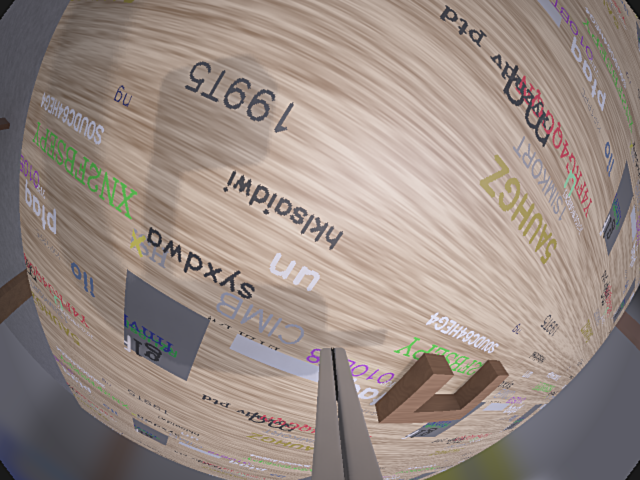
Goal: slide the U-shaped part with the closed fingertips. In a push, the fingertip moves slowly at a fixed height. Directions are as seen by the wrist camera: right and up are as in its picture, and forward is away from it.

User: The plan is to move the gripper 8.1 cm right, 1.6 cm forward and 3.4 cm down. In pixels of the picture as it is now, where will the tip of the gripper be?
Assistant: [454, 373]

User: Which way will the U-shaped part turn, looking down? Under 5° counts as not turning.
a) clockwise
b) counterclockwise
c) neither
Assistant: a
